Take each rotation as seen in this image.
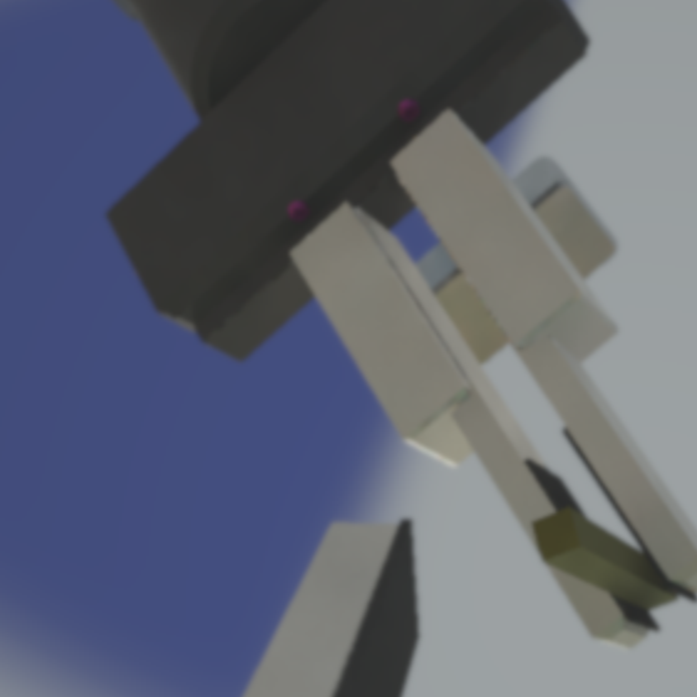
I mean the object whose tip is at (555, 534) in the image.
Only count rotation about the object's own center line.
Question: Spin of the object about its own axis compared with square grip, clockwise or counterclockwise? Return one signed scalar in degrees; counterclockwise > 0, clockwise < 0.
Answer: -17
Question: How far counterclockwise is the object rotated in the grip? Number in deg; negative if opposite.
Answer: -17
